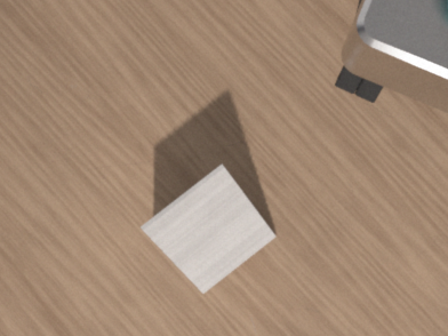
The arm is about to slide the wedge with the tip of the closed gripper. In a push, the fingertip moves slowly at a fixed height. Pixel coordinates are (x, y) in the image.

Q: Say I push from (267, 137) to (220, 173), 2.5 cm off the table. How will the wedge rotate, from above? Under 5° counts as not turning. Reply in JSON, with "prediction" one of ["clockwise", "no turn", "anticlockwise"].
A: {"prediction": "anticlockwise"}
